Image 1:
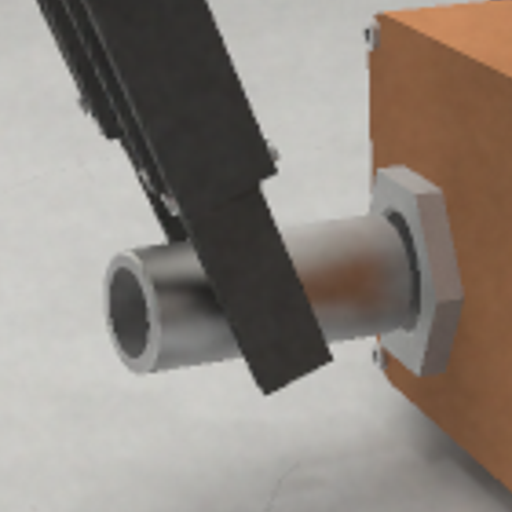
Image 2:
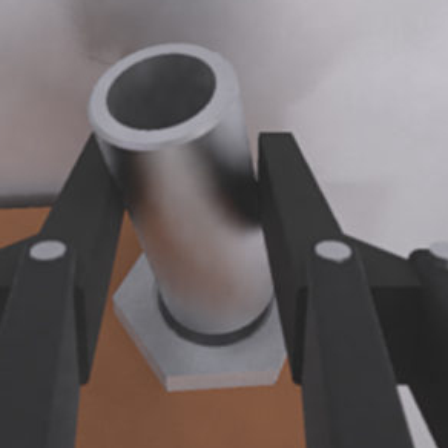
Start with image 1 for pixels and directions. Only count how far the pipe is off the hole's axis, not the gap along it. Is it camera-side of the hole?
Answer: No.
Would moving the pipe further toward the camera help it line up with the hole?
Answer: Yes
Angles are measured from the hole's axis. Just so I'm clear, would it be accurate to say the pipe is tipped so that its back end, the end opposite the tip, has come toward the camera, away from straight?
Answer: Yes
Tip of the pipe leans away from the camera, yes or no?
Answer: Yes
